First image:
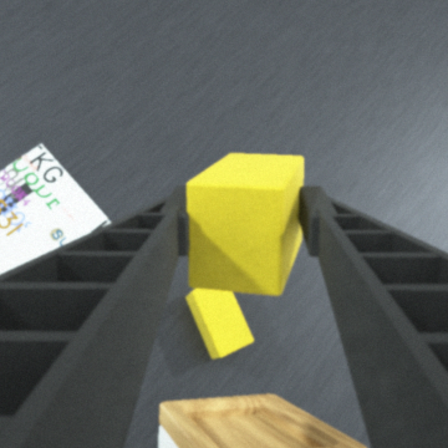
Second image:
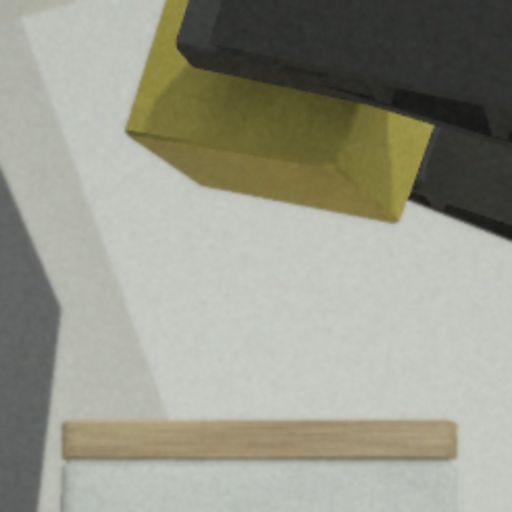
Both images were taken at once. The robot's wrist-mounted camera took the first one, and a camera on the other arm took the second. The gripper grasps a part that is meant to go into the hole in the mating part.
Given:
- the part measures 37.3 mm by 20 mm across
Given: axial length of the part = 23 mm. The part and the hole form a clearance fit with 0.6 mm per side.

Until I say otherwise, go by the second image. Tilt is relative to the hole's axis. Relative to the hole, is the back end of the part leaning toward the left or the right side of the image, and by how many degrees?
Toward the right side, 19 degrees
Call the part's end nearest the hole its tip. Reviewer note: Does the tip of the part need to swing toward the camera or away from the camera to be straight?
The tip needs to swing 8° toward the camera.
